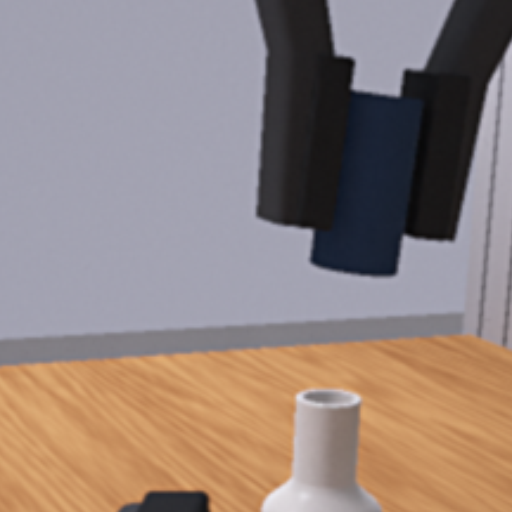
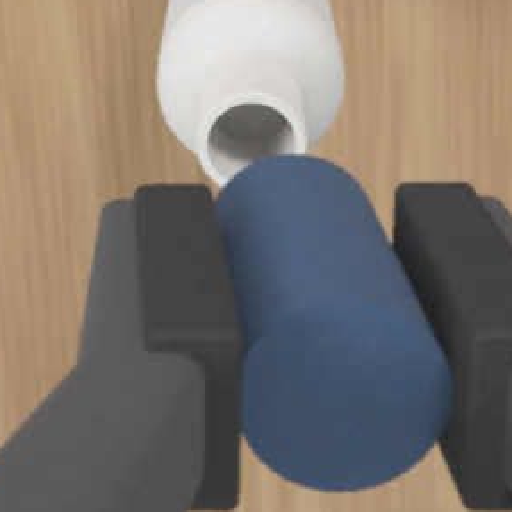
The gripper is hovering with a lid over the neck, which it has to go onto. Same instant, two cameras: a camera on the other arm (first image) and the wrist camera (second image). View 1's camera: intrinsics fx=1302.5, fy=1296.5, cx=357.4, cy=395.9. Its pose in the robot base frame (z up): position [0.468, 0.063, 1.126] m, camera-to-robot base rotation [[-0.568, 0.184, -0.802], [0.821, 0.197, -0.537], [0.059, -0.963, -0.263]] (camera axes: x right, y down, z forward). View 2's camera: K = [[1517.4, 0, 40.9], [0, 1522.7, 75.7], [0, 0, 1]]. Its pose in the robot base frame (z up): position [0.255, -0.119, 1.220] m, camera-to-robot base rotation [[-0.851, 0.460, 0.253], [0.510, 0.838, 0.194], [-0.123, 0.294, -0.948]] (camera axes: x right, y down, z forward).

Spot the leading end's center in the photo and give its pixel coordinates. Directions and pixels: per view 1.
(353, 268)
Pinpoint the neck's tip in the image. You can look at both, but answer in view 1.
(328, 397)
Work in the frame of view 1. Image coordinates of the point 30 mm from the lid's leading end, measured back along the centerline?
(377, 99)
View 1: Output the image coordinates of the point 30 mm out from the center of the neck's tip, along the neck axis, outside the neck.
(337, 234)
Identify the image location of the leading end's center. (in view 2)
(290, 232)
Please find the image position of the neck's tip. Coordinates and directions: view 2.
(251, 145)
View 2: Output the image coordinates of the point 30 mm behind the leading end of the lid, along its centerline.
(340, 391)
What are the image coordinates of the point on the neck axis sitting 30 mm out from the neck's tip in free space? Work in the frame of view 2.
(254, 258)
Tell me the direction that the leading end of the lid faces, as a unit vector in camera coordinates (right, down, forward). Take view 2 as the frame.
[0.03, -0.29, 0.96]
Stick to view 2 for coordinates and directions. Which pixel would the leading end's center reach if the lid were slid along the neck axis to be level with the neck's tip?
(283, 146)
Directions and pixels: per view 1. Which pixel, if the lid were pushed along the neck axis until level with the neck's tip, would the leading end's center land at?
(345, 396)
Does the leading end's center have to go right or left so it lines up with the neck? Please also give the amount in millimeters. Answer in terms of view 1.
left, 3.1 mm
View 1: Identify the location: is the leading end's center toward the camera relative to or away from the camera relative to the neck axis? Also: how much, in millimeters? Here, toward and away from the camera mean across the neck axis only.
away, 1.4 mm
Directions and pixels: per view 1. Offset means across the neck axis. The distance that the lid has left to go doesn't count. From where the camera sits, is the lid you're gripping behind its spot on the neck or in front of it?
Behind
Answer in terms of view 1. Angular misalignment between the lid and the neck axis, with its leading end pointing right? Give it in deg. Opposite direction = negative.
-5
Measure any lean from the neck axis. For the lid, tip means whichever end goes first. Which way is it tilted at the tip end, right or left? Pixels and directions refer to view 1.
left
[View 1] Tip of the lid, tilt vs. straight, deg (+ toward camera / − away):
2°
